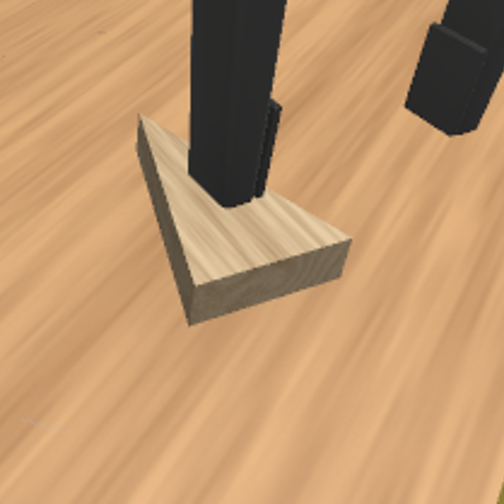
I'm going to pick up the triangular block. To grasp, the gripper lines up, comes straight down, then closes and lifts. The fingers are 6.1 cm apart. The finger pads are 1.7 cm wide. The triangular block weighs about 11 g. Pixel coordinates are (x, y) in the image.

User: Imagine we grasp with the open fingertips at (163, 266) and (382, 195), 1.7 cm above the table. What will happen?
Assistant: The fingers miss it, and close on air.
